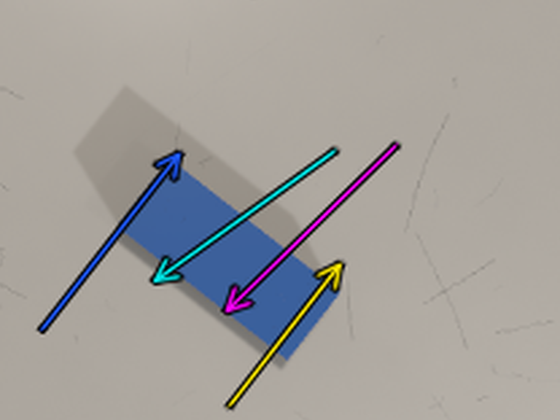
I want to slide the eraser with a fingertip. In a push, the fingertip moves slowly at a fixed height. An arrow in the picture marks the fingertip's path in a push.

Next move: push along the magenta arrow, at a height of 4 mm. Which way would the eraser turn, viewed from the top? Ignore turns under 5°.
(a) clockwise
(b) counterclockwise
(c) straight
a
